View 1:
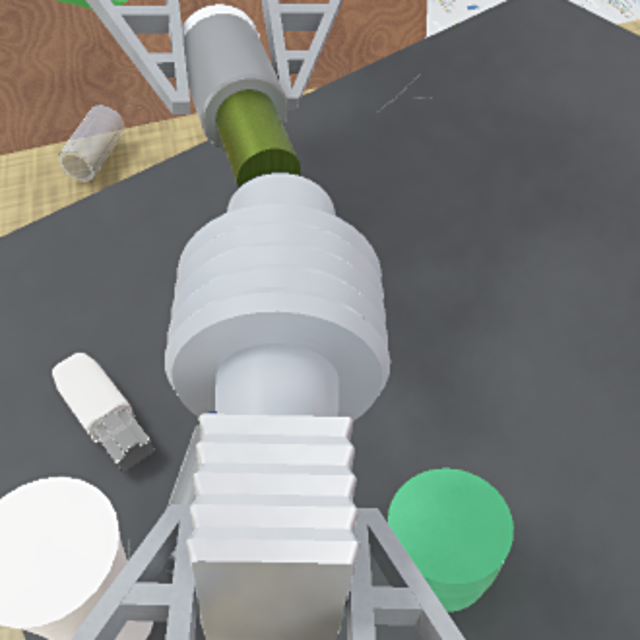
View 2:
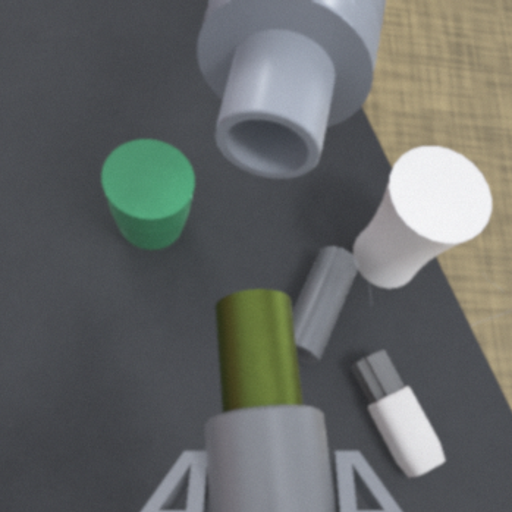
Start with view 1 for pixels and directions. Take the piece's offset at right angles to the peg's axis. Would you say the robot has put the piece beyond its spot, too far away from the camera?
No
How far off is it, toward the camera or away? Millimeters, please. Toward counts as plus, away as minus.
+13 mm
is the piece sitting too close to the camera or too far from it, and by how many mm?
too close to the camera, 13 mm
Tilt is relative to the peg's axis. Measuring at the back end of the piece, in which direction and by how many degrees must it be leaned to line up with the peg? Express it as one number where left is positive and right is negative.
-15°
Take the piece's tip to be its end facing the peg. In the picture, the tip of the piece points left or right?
right
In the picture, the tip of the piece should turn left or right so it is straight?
left
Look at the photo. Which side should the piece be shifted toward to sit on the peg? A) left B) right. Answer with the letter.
B
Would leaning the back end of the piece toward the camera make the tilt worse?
Yes
